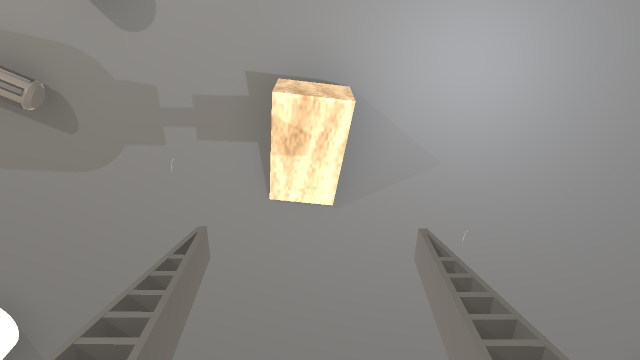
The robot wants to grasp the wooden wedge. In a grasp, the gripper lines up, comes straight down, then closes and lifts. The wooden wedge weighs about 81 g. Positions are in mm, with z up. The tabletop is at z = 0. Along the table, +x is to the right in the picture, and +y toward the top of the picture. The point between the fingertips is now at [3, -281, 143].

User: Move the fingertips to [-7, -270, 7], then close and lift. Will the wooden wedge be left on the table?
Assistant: No.

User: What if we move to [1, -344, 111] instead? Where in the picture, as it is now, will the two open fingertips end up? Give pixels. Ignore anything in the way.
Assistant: [231, 301] and [391, 302]

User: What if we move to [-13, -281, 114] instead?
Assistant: [192, 211] and [374, 213]

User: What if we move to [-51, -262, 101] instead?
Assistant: [124, 169] and [304, 171]
